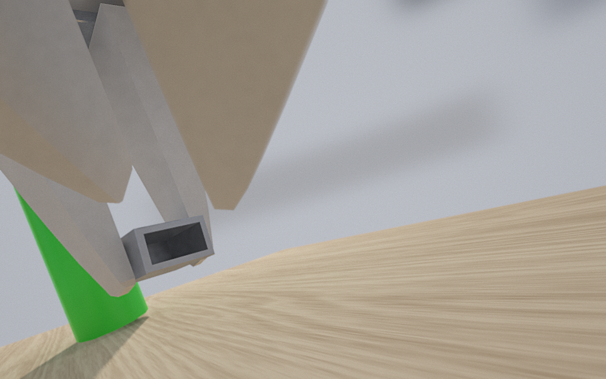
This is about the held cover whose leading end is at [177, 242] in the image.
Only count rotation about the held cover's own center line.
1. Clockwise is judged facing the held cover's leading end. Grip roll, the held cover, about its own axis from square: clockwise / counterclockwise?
Clockwise
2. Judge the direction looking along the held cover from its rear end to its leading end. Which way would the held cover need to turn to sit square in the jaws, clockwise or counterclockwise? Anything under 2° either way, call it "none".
Clockwise
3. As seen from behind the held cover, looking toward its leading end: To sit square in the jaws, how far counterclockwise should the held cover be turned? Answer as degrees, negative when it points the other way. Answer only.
-4.3
